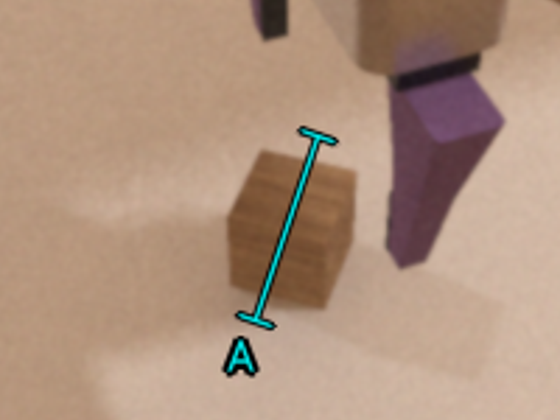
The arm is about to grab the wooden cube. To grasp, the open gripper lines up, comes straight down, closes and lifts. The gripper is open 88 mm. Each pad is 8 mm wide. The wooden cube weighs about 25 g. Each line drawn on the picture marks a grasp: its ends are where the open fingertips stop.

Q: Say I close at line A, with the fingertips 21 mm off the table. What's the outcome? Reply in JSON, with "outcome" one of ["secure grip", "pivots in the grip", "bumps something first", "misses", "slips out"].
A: {"outcome": "secure grip"}
